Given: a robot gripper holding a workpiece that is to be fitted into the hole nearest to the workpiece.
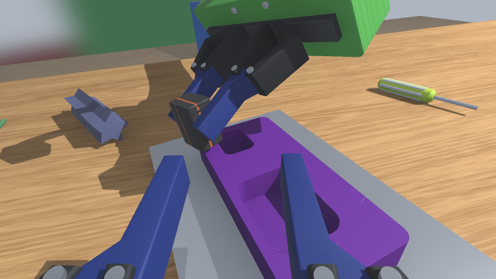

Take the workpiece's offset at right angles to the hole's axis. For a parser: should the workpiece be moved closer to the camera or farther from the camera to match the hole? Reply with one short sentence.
It should be moved farther from the camera.
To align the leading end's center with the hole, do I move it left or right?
Right
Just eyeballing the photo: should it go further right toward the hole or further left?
It should go further right.
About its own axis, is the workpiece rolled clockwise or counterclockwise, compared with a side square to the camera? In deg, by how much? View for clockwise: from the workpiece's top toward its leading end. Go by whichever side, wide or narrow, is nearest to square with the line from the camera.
24° counterclockwise
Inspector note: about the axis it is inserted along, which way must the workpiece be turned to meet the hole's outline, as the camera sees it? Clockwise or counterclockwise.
clockwise
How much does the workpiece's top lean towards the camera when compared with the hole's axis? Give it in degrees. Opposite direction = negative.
-3
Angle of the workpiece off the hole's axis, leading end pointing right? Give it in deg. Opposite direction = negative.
8
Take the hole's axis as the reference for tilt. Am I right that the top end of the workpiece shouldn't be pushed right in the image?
No
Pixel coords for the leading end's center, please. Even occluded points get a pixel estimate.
(203, 141)
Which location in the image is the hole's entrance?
(233, 140)
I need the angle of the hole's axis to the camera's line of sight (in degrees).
57
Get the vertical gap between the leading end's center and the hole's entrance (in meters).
0.0066
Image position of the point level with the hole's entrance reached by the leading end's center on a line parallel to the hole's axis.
(205, 148)
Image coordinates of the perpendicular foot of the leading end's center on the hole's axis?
(232, 133)
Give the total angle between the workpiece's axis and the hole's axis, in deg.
8
